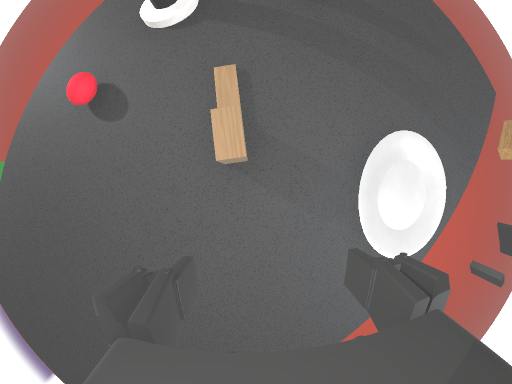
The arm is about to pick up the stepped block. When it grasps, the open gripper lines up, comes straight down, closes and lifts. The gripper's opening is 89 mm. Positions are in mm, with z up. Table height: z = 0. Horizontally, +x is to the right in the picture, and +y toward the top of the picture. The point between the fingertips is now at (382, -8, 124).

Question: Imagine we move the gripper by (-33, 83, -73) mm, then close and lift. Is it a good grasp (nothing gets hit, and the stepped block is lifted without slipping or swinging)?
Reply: Yes.

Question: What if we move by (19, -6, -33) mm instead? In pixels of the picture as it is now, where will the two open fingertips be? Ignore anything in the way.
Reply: (233, 262) and (349, 253)

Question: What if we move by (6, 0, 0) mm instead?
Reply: (206, 275) and (355, 266)

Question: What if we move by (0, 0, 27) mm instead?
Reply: (182, 300) and (367, 288)

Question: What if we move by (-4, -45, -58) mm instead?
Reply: (212, 288) and (309, 284)

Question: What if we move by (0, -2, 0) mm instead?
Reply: (196, 278) and (345, 270)

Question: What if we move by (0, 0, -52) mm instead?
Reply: (212, 245) and (320, 241)

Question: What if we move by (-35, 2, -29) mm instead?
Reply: (162, 251) and (283, 251)

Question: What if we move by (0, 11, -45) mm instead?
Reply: (210, 234) and (323, 230)
